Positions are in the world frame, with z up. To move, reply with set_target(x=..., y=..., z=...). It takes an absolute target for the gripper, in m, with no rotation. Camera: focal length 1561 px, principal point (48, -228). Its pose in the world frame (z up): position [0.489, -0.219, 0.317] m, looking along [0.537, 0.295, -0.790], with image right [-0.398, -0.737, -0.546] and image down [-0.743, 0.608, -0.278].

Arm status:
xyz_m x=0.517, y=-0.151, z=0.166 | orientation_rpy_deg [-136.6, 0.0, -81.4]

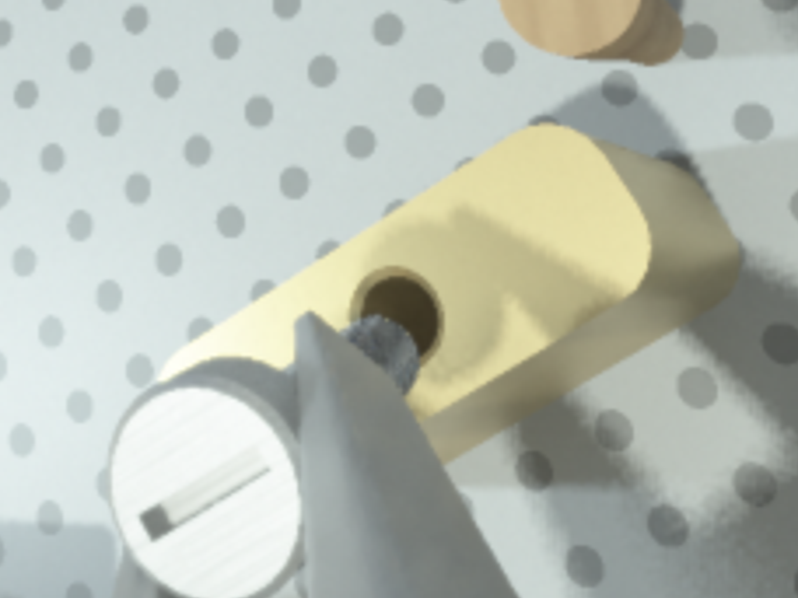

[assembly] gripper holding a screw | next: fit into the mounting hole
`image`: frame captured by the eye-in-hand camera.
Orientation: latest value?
[-136.6, 0.0, -81.4]

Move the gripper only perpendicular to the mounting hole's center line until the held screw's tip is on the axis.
set_target(x=0.524, y=-0.147, z=0.166)

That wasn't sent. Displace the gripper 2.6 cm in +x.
set_target(x=0.543, y=-0.151, z=0.166)
